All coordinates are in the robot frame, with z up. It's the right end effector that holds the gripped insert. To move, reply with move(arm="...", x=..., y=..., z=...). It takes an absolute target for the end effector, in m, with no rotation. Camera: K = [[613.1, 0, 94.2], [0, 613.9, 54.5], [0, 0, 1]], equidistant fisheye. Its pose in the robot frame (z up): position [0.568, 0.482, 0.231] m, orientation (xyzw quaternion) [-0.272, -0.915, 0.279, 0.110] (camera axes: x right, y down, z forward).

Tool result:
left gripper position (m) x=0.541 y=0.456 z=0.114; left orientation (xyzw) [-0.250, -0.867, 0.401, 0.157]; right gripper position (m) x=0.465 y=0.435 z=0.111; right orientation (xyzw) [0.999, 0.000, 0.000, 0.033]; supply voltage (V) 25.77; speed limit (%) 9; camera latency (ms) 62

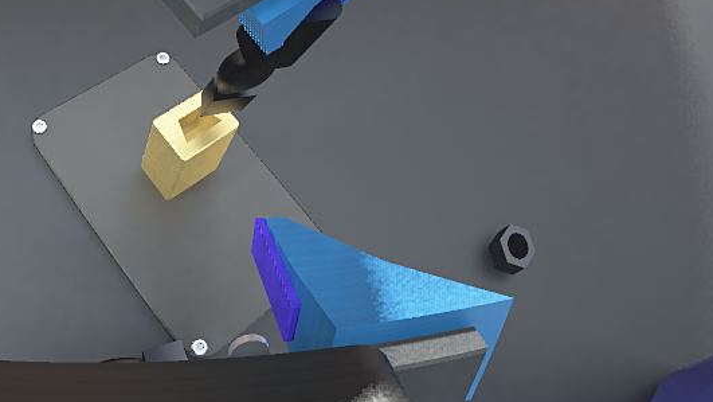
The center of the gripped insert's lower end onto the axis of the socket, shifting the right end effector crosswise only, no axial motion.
move(arm="right", x=0.471, y=0.434, z=0.111)
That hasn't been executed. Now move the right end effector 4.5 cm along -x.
move(arm="right", x=0.420, y=0.435, z=0.111)
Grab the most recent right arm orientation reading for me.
[0.999, 0.000, 0.000, 0.033]
